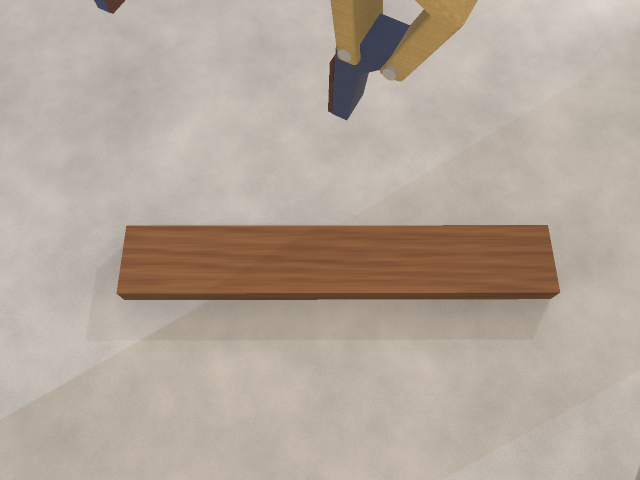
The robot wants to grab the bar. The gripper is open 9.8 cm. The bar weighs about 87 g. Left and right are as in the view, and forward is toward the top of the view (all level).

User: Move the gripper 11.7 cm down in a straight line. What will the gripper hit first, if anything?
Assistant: Nothing
